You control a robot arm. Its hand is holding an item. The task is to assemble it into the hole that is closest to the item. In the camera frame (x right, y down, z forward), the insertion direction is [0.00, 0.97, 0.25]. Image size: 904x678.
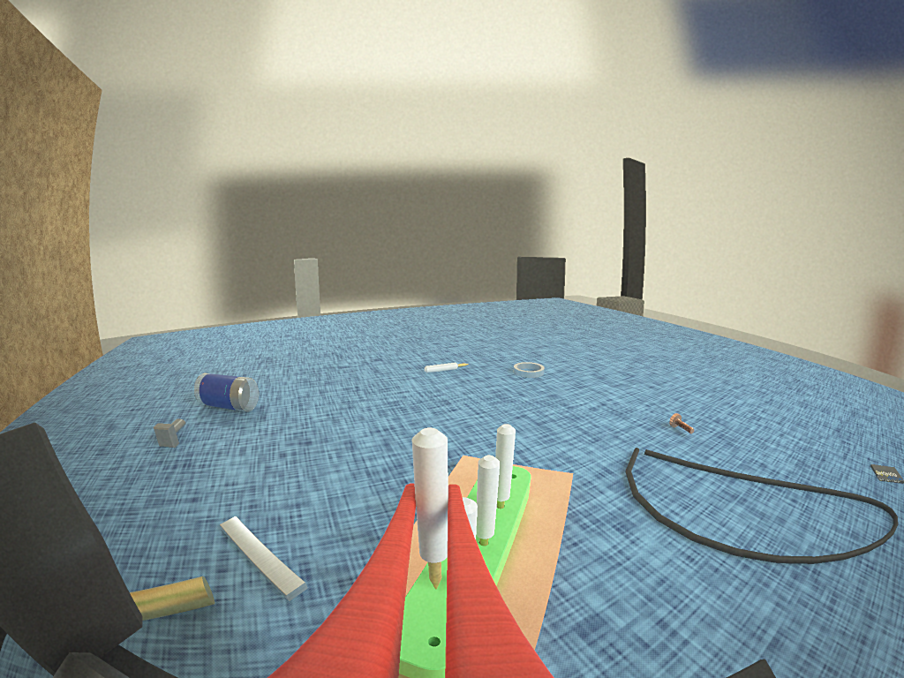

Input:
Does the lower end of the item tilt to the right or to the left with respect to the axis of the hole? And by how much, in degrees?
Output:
0°
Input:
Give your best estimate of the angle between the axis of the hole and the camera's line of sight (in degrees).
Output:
28
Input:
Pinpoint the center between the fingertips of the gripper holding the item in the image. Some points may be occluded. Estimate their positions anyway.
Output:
[432, 489]
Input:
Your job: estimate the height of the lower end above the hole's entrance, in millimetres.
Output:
23.0
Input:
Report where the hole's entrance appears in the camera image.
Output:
[434, 641]
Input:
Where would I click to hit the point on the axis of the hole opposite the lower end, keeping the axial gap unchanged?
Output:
[431, 605]
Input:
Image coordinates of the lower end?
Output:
[436, 588]
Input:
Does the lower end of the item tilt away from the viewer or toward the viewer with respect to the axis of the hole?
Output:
toward
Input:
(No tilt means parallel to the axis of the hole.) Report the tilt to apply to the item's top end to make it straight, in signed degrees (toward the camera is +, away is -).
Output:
+2°
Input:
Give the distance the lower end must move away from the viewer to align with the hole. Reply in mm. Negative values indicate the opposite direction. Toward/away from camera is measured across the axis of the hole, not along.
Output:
-6.3
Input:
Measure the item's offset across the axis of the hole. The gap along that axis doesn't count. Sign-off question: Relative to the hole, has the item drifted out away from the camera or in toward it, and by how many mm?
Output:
Out away from the camera, 6.3 mm
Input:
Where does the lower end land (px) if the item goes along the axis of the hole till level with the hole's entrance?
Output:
[438, 626]
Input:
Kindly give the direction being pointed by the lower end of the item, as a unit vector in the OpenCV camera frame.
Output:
[0.01, 0.98, 0.21]
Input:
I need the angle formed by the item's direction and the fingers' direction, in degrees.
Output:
93
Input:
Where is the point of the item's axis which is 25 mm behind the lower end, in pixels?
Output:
[433, 529]
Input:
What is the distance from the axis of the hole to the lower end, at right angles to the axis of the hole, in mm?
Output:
6.5
